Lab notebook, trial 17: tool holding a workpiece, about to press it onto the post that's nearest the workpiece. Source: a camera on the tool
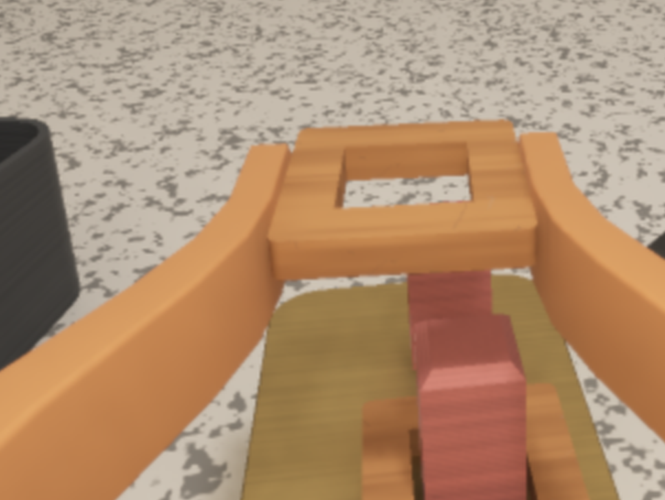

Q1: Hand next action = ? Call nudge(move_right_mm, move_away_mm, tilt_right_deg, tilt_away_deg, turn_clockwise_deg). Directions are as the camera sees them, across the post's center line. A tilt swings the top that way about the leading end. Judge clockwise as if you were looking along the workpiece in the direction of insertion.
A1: nudge(8.2, -3.5, 0, 0, -3)

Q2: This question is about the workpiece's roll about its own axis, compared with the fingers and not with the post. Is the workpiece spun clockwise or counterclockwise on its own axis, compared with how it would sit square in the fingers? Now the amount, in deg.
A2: 0°

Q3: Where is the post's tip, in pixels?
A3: (467, 340)

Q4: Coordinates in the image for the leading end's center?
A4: (406, 208)

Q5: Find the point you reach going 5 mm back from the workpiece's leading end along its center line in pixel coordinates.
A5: (405, 178)

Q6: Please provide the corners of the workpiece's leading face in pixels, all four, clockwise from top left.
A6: (302, 161), (511, 151), (538, 268), (270, 283)

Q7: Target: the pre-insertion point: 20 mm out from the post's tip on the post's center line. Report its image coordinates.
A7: (464, 224)

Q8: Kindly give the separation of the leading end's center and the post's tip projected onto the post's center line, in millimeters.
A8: 21.1 mm

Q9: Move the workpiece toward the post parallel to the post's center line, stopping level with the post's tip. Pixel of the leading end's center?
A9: (412, 328)

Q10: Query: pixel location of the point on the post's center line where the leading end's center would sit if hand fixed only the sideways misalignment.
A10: (463, 218)

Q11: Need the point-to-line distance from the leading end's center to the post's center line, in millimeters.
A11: 9.0 mm
